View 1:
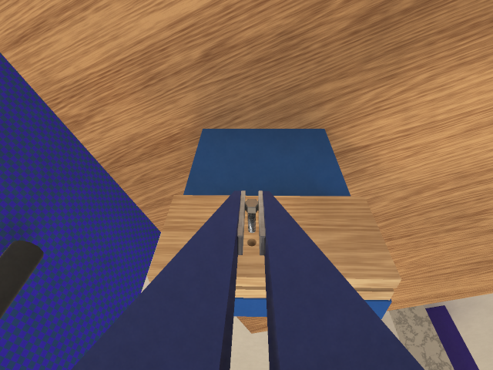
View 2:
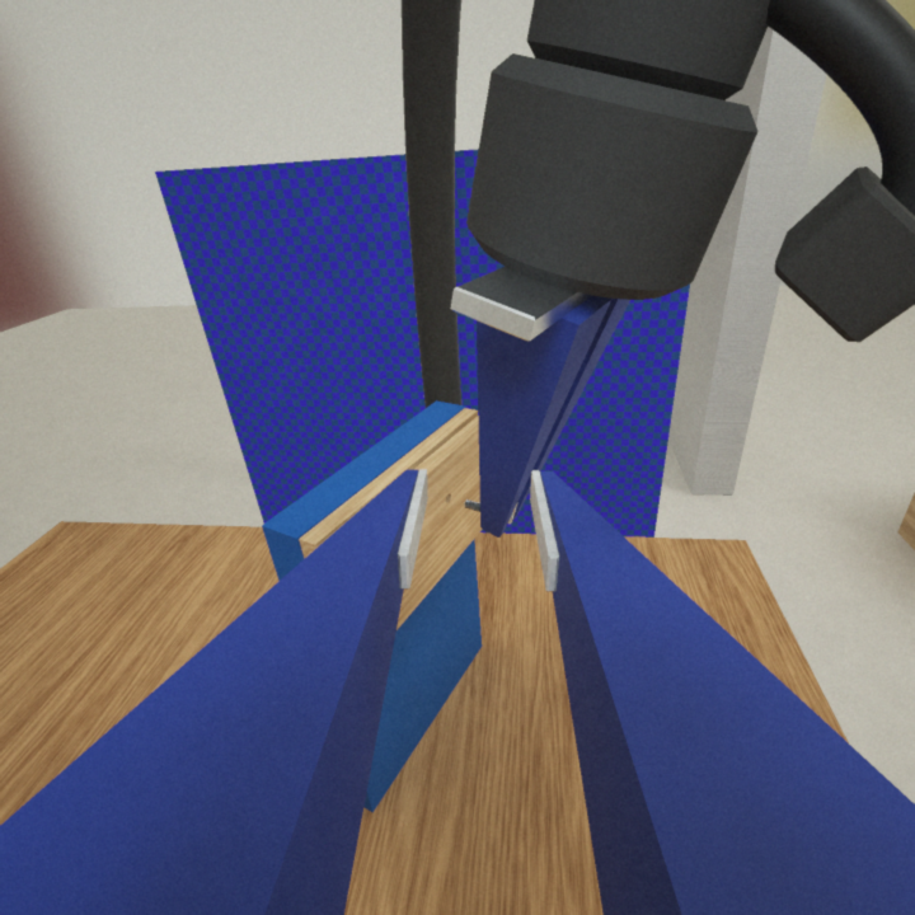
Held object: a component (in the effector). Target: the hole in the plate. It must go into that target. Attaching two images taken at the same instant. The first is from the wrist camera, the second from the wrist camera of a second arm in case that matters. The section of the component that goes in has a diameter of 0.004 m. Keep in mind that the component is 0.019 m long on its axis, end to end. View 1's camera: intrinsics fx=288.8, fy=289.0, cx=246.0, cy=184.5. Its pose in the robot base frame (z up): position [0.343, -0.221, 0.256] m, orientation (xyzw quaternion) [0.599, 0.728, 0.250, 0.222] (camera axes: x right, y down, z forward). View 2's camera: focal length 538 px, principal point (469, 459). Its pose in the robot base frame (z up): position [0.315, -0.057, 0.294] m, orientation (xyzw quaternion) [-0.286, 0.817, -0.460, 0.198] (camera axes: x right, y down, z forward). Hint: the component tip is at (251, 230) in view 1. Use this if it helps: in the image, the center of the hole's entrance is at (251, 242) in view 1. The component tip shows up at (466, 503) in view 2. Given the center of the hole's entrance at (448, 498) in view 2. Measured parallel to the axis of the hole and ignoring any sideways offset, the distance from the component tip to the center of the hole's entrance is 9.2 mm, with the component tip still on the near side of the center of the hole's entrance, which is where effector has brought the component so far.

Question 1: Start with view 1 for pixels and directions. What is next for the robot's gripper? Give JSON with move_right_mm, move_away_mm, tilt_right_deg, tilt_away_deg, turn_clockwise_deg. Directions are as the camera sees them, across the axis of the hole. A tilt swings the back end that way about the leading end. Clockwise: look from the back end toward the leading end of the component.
{"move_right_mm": 0.0, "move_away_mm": 0.0, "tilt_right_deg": 0, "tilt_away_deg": 0, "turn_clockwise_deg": 0}
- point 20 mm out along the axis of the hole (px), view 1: (251, 215)
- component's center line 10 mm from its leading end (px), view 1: (251, 216)
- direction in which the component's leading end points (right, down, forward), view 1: [0.02, 0.78, 0.63]
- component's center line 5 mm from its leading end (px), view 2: (476, 506)
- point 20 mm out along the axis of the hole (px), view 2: (487, 509)
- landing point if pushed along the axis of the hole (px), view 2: (448, 498)
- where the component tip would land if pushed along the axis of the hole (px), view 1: (251, 242)

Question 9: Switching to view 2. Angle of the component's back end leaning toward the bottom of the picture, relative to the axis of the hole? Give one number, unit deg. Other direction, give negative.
0

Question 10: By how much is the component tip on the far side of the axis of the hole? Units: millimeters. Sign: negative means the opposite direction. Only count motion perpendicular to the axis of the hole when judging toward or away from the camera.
0
